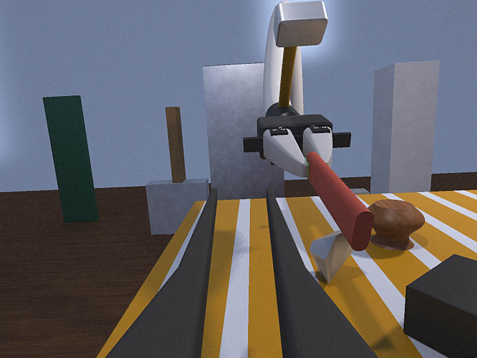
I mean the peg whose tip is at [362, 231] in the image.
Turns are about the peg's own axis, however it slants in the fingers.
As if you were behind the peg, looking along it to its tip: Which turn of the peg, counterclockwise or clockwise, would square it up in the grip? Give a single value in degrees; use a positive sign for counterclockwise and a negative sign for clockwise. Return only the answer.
-6.3
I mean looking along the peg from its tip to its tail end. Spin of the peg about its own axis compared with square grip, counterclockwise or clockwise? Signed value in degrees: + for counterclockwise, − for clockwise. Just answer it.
-6.3
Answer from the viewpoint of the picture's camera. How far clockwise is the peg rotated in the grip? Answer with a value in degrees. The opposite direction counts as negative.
6.3
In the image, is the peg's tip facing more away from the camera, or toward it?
Toward
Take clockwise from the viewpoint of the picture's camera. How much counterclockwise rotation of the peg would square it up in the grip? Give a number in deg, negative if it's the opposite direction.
6.3
